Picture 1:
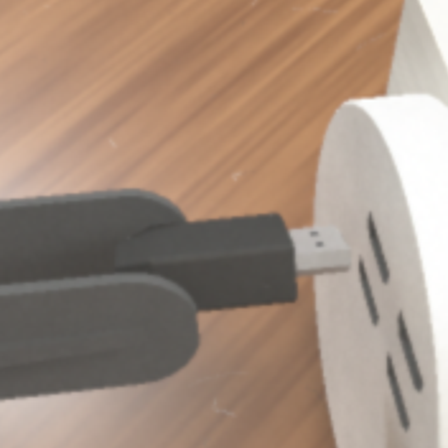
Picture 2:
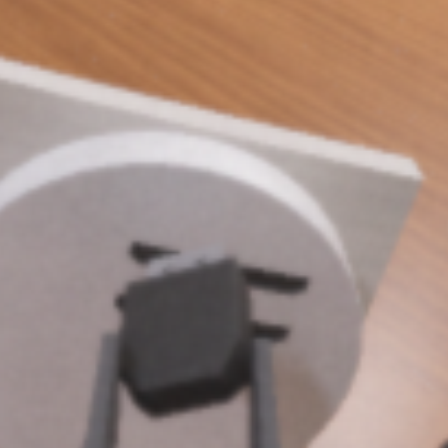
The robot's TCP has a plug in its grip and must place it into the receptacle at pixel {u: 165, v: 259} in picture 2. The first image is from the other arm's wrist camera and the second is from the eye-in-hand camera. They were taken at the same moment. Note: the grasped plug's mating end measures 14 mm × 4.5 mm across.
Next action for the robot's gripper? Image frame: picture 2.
Swing the plug's tail end 4 degrees right and 2 degrees closer to the camera, pivoting on its tip. Roll it 34 degrees clockwise, as seen from its tail end. Shift the plug 4.4 mm left and 3.8 mm farther from the camera. Then push it straight in.
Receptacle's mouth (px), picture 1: [377, 250]
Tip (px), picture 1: [343, 249]
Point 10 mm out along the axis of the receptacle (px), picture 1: [320, 256]
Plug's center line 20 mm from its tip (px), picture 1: [222, 261]
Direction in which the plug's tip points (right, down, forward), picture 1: [0.99, -0.10, 0.01]
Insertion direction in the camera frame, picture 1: [0.99, -0.11, 0.08]
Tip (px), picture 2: [189, 261]
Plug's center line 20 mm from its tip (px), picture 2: [186, 328]
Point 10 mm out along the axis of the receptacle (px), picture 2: [166, 288]
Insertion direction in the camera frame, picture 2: [-0.08, -0.31, 0.95]
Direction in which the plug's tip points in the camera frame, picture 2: [-0.02, -0.35, 0.94]
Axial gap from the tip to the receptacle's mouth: 7.2 mm
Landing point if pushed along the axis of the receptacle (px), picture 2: [187, 241]
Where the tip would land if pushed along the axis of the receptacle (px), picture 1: [386, 245]
